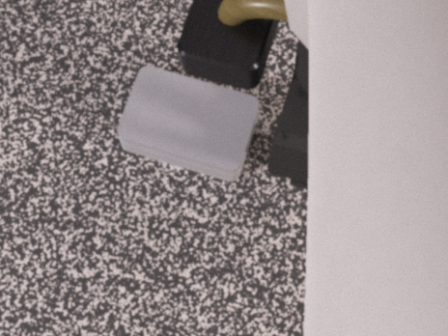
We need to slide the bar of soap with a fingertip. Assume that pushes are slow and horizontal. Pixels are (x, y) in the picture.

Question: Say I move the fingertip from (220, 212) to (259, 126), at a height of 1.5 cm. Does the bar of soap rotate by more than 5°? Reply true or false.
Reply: true
